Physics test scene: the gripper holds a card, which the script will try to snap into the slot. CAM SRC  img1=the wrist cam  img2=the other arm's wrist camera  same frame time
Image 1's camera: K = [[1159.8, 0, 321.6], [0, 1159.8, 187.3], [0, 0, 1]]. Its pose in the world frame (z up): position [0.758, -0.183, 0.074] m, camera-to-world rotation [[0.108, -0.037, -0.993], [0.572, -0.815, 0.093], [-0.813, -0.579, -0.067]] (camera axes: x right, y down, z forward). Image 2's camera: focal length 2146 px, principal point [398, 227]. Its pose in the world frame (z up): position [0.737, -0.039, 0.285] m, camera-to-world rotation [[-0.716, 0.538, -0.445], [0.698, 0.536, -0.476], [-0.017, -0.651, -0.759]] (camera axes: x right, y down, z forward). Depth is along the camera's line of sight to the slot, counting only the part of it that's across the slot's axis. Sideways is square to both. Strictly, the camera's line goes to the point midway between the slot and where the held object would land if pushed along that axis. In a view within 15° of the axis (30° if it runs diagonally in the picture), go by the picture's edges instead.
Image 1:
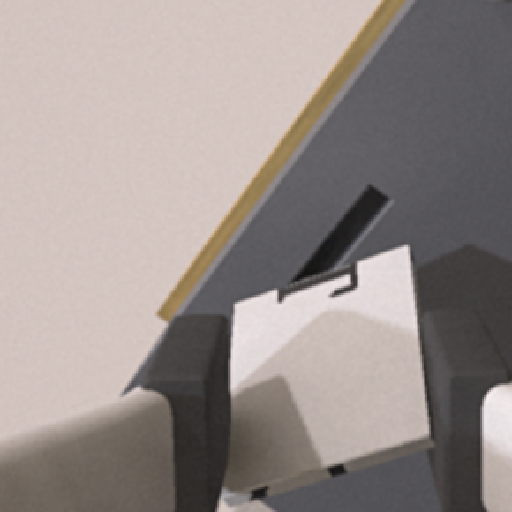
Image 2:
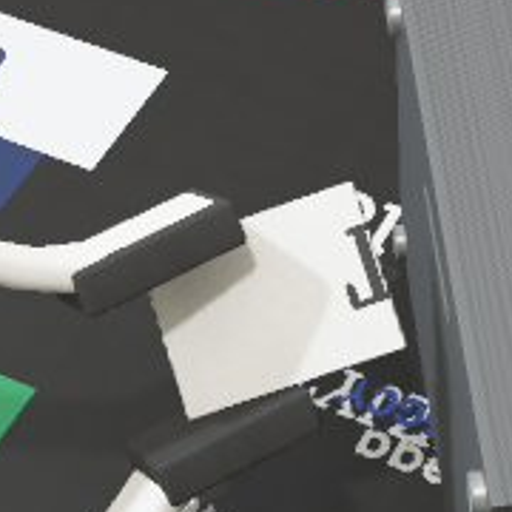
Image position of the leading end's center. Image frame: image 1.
[323, 279]

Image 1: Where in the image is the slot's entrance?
[329, 255]

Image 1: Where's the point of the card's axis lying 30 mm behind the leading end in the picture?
[326, 458]

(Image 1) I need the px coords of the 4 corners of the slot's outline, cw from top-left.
[370, 186], [391, 200], [292, 319], [273, 306]

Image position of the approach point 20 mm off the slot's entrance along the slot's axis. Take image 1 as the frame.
[287, 341]

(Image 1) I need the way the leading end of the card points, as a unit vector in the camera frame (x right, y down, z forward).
[-0.01, -0.57, 0.82]

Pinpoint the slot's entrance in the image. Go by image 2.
[435, 245]

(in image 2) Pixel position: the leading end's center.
[379, 263]

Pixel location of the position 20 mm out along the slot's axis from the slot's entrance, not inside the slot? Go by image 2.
[291, 260]

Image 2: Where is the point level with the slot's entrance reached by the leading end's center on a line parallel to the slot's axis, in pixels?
[437, 257]

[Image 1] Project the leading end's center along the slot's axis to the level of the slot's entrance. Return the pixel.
[338, 248]

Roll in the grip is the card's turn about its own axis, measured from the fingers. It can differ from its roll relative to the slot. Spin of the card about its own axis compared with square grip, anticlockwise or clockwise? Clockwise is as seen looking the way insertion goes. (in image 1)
Anticlockwise

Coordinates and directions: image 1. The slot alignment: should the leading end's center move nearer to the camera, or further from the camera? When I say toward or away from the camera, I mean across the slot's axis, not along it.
Further

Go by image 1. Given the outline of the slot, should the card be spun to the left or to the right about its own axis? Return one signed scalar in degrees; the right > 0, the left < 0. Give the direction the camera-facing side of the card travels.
-34.8

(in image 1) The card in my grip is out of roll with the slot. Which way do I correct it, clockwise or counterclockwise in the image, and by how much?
Counterclockwise, by 34.8°.

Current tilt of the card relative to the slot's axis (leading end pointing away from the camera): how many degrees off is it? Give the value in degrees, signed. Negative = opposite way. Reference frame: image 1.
0.0

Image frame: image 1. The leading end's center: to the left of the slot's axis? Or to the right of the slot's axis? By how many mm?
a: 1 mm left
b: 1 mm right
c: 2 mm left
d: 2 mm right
b

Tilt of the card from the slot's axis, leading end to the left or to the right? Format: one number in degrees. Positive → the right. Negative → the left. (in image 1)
-16.8

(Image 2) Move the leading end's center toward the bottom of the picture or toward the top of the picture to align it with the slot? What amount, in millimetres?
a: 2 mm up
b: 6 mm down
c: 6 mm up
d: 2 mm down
a

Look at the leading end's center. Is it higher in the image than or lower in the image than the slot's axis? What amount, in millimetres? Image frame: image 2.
Lower, 2 mm

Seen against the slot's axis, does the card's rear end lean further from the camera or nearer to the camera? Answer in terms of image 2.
Further
